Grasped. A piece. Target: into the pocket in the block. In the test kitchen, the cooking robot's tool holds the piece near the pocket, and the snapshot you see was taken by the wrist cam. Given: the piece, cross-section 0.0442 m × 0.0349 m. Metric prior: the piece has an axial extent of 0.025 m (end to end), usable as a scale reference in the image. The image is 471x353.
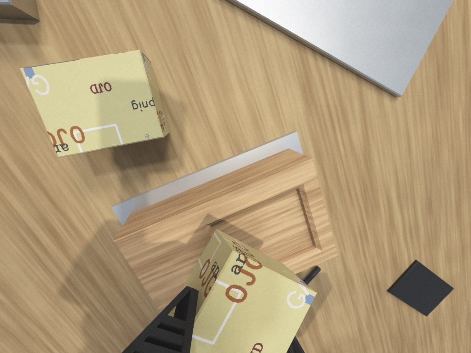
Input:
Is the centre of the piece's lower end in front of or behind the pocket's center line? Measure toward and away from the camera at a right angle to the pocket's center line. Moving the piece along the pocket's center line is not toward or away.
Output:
Behind
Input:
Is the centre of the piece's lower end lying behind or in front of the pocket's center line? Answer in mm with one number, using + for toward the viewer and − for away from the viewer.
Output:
-3.5
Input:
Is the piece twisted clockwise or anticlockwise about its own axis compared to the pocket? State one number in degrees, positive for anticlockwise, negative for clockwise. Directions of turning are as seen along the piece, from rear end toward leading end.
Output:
35
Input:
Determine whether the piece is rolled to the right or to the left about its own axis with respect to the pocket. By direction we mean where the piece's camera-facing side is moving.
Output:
Left
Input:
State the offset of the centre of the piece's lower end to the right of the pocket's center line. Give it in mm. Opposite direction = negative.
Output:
-26.4
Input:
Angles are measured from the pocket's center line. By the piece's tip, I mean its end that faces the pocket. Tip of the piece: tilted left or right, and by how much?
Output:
Left by 11°
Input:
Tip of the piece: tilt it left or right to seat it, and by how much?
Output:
Right by 11°
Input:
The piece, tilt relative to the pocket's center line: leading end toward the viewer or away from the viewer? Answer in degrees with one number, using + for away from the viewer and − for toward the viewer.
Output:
10
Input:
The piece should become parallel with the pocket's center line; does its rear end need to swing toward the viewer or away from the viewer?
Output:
Away
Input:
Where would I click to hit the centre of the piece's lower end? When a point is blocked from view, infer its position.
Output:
[224, 294]
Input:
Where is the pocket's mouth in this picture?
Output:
[267, 239]
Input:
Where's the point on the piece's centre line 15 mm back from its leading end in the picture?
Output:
[234, 317]
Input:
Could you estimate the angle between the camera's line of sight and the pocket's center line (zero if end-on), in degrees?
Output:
36
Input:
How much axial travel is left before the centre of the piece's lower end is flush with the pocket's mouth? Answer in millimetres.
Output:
20.5 mm
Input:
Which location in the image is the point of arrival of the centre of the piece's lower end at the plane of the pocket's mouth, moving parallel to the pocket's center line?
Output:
[219, 263]
